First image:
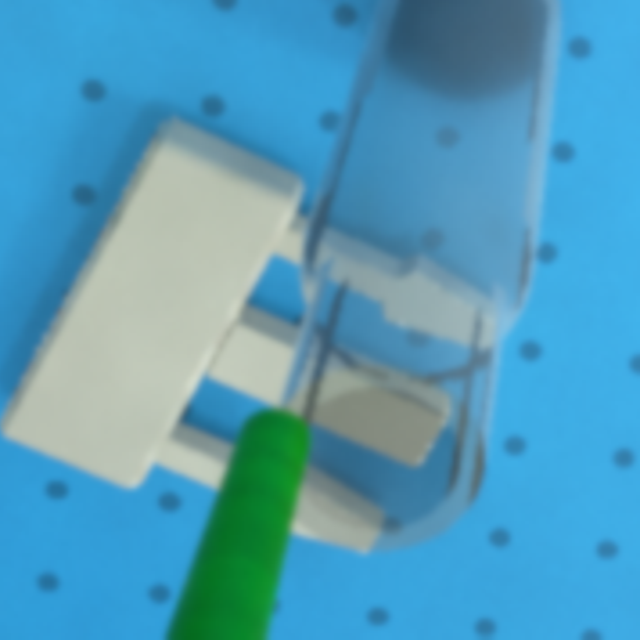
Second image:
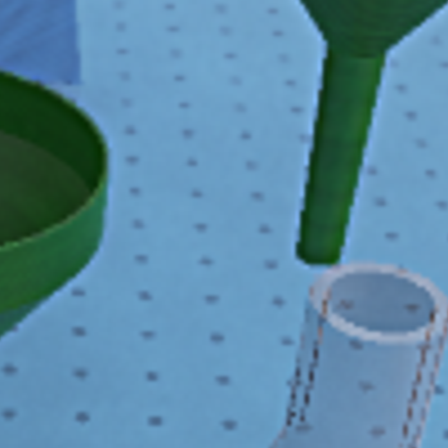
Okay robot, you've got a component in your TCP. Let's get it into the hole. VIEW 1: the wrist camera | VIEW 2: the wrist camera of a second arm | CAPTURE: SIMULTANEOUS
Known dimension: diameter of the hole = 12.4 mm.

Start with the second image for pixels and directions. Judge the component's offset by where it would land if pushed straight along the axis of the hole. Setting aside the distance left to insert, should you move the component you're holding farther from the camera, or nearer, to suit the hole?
Nearer

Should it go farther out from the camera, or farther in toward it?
Farther in toward the camera, 2 mm.
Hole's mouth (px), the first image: (376, 459)
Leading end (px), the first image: (274, 438)
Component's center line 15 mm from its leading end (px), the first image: (234, 577)
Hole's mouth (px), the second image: (380, 301)
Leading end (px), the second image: (318, 254)
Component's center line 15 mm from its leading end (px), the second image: (339, 140)
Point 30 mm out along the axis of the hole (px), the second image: (432, 64)
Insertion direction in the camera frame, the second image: [-0.03, 0.80, 0.60]
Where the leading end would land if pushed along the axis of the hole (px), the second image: (313, 281)
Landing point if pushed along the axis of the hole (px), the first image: (283, 408)

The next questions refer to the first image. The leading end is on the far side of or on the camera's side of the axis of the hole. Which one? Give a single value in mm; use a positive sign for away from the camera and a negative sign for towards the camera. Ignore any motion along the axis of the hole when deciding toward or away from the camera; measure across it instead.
-3

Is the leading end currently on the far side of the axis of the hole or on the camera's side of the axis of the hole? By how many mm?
3 mm to the camera's side
